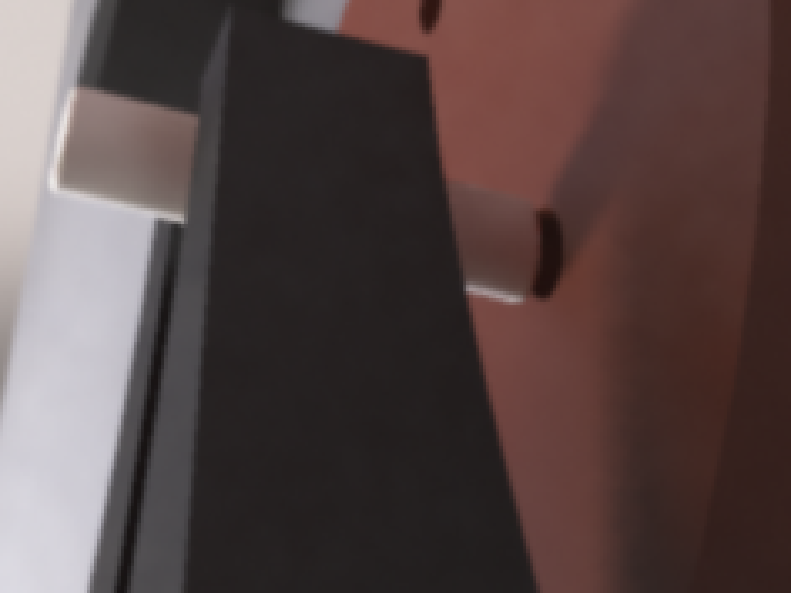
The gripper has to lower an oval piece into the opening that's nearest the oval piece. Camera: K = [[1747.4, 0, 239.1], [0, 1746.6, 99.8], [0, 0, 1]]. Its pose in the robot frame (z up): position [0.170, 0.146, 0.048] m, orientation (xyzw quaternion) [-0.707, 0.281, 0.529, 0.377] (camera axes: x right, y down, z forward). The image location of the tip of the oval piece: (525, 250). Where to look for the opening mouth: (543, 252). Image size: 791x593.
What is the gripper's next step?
Turn the oval piece 21 degrees counterclockwise, as seen from its tail end. Then push it straight in.
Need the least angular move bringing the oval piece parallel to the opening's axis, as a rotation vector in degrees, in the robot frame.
[1, 0, 0]
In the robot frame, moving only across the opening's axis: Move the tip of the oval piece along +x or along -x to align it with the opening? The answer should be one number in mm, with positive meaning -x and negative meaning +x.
0
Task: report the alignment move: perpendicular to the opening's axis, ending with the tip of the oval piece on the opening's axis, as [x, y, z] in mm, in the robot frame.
[0.0, 0.2, 0.0]
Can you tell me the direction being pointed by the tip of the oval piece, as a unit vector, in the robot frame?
[0.00, -0.01, -1.00]
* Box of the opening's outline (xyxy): [524, 206, 563, 300]
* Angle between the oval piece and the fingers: 91 degrees
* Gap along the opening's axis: 1 mm
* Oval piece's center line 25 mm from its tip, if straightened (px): (107, 150)
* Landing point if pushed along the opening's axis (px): (543, 254)
